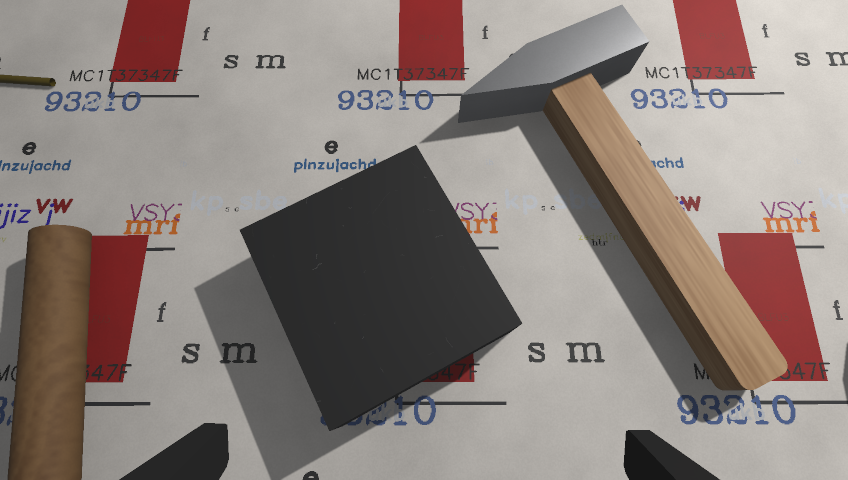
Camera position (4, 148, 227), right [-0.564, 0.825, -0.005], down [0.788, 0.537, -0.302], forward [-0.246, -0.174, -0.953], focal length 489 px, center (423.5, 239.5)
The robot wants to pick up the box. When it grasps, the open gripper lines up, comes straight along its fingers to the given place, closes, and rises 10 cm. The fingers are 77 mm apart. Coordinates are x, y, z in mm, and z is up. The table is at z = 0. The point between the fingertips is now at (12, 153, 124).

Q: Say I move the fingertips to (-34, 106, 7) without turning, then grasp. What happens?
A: A finger hits the box on the way in.

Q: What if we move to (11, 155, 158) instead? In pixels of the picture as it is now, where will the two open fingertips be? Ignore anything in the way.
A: (139, 465) and (740, 475)

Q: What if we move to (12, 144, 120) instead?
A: (202, 413) and (577, 419)

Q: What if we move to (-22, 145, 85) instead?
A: (336, 310) and (602, 313)

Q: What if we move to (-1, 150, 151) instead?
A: (196, 371) and (713, 379)

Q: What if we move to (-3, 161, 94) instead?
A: (334, 398) and (633, 403)
